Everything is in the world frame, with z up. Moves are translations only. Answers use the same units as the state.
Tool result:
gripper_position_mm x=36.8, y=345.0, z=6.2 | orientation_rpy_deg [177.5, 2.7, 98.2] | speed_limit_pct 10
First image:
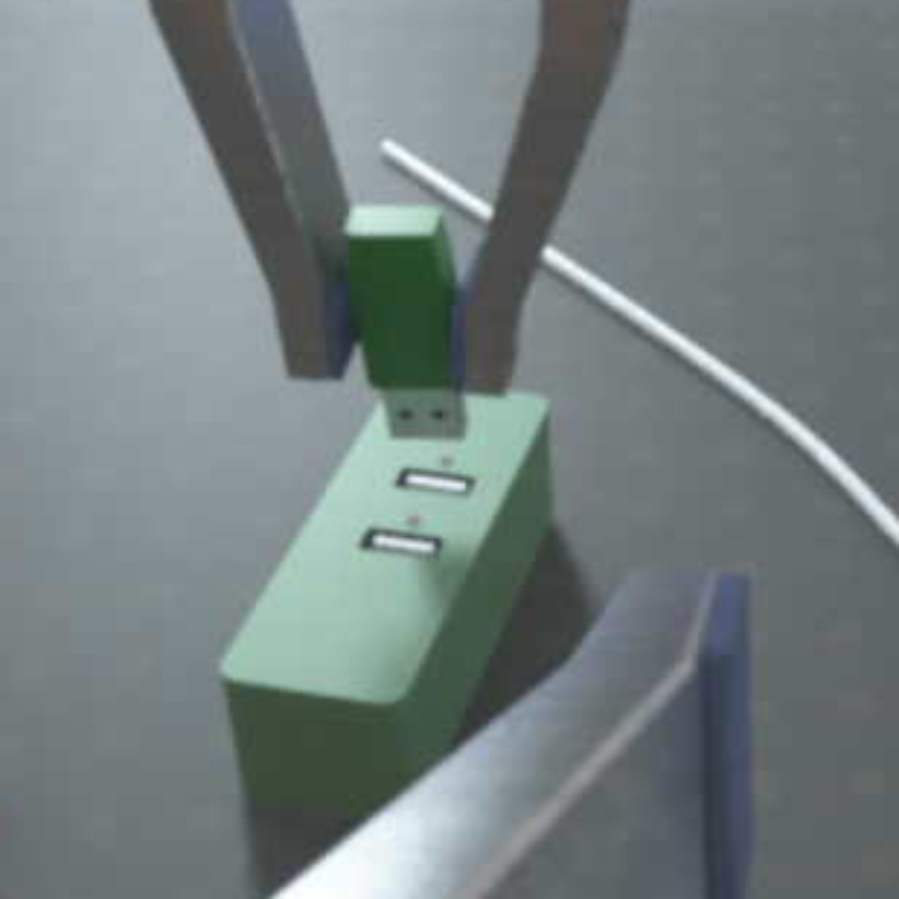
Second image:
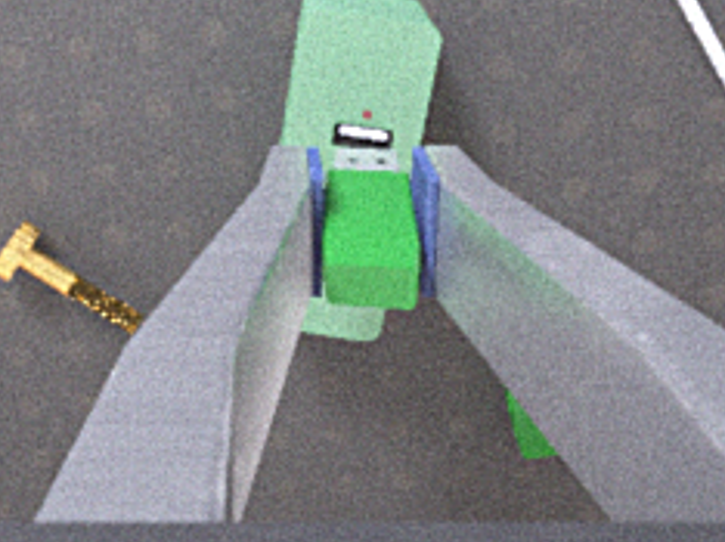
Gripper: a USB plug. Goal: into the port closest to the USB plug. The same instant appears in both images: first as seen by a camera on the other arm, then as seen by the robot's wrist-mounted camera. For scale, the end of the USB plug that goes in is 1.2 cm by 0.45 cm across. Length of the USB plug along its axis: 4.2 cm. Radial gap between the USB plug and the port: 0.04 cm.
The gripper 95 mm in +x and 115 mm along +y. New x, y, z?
x=131.8, y=460.0, z=6.2
